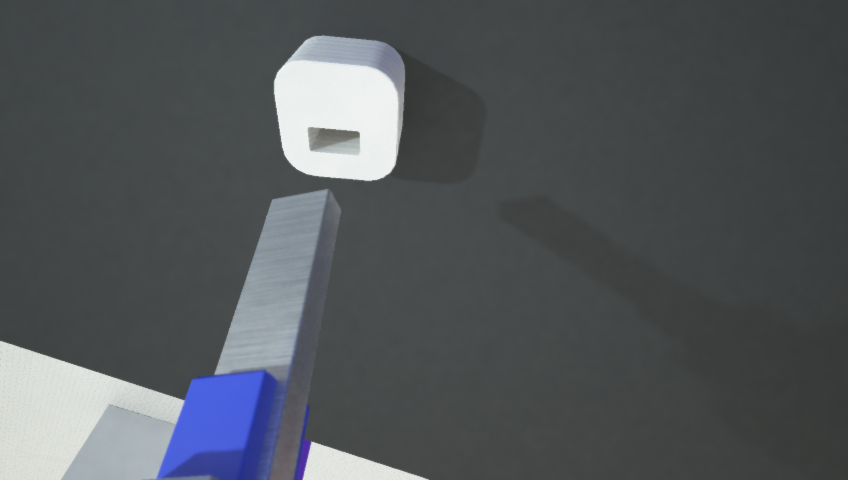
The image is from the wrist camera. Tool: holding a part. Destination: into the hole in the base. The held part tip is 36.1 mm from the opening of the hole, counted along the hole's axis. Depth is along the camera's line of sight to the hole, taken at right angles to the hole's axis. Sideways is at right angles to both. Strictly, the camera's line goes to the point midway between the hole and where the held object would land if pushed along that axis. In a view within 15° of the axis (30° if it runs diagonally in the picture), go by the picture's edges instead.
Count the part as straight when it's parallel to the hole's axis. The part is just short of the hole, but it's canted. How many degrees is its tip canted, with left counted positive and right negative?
+6°
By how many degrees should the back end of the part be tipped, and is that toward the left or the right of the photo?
6°, toward the left.
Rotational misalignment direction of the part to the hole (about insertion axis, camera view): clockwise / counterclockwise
counterclockwise
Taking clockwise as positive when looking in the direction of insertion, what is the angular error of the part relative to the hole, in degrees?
-18°
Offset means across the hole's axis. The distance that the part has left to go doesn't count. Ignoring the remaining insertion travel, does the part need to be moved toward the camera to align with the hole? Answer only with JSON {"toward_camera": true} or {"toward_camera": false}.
{"toward_camera": true}
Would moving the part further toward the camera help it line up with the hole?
Yes
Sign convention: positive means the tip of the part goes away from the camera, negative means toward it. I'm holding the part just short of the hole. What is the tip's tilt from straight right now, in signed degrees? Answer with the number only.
-7
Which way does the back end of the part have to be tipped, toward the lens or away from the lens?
Toward the lens
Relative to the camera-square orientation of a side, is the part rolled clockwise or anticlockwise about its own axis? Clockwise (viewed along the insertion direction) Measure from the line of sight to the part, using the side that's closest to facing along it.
anticlockwise
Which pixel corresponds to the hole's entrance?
(334, 141)
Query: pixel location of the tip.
(307, 202)
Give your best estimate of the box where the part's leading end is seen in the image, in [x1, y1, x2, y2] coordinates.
[276, 188, 338, 216]
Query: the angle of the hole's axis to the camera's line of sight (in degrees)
30°
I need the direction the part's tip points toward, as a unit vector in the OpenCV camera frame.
[0.00, -0.76, 0.65]
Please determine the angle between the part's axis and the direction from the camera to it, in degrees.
46°
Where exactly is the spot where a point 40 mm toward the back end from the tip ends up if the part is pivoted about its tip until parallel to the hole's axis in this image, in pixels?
(264, 304)
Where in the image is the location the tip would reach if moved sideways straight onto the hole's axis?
(310, 198)
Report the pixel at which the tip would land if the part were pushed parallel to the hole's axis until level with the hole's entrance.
(332, 145)
